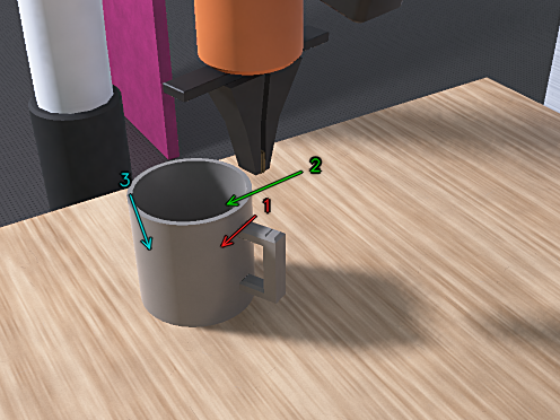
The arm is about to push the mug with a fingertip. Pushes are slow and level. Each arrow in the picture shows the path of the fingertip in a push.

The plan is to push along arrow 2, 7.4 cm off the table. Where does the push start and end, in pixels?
From (301, 171) to (227, 203)

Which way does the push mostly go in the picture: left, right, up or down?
left

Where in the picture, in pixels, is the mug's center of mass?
(201, 251)

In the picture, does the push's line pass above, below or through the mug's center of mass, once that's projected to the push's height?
Below it

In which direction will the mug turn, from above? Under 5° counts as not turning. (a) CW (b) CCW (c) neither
a
